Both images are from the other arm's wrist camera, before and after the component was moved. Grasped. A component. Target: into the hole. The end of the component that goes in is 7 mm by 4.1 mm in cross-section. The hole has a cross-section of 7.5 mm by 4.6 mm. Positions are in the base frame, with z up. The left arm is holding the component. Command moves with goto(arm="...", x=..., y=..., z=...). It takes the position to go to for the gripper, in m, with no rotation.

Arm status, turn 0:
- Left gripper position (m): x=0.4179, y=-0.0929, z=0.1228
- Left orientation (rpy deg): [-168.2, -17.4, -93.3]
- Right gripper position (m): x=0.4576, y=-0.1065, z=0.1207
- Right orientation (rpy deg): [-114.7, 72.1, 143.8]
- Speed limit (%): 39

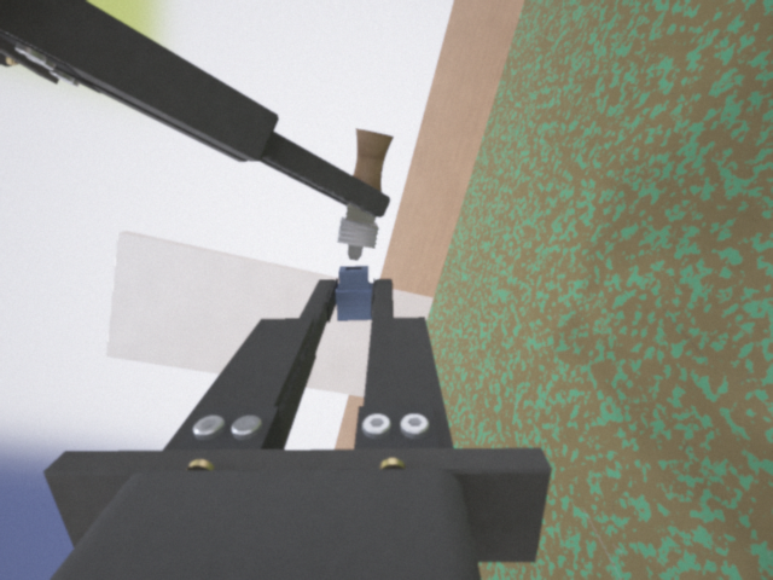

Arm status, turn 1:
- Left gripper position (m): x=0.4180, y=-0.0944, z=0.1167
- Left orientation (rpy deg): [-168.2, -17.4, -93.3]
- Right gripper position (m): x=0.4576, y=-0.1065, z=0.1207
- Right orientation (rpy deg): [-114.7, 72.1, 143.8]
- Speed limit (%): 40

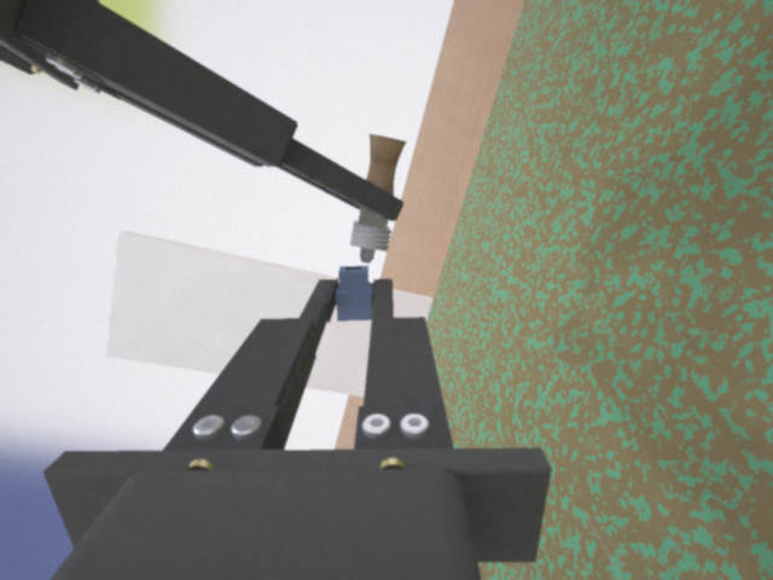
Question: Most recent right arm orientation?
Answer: [-114.7, 72.1, 143.8]
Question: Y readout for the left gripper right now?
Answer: -0.0944 m
